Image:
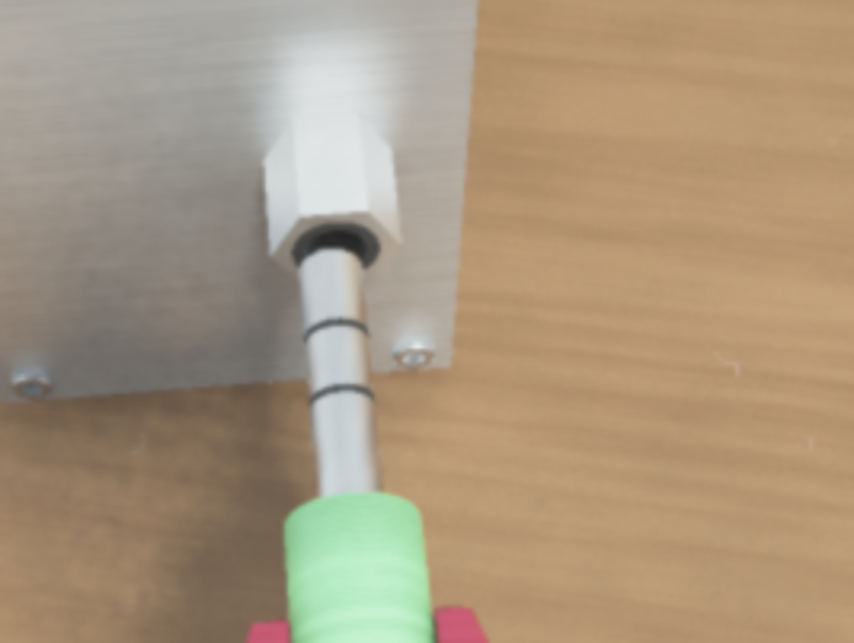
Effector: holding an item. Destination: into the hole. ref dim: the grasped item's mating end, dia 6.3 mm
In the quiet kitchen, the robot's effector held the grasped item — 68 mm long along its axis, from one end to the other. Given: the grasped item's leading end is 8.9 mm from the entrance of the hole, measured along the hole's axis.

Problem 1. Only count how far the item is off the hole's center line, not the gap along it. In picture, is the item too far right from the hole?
No
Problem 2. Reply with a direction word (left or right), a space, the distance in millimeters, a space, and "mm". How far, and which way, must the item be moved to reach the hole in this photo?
right 0.7 mm
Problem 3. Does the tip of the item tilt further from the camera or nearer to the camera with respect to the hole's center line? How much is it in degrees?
0°
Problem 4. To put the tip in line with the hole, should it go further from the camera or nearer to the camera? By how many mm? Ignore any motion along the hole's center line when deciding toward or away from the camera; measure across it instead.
9.6 mm further
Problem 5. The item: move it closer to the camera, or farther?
Farther
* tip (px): (330, 262)
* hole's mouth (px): (336, 250)
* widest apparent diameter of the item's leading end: 43 px
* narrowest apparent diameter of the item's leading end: 27 px
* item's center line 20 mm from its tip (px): (344, 432)
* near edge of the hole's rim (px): (334, 230)
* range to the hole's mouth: 16.2 cm
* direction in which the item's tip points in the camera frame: [-0.07, -0.91, 0.41]
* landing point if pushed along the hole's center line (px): (324, 193)
